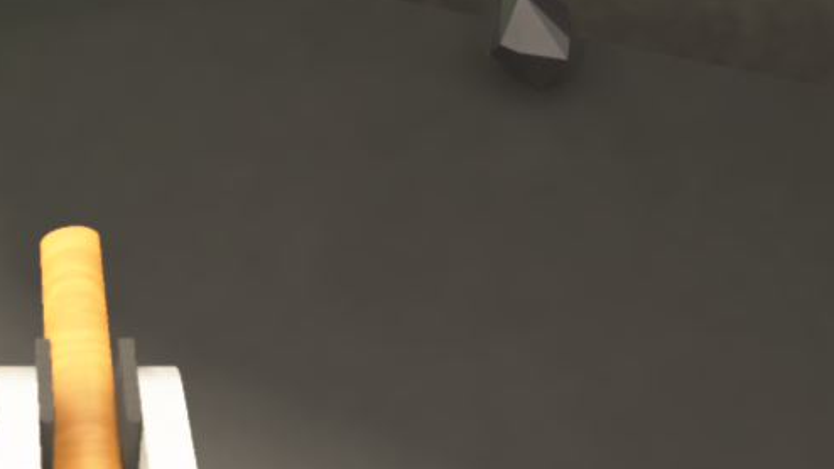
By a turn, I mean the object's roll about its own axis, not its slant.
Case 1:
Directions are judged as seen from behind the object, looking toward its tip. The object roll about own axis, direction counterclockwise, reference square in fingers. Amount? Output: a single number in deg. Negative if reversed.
11.2
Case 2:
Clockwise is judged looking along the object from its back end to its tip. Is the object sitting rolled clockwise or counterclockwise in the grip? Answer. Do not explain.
counterclockwise
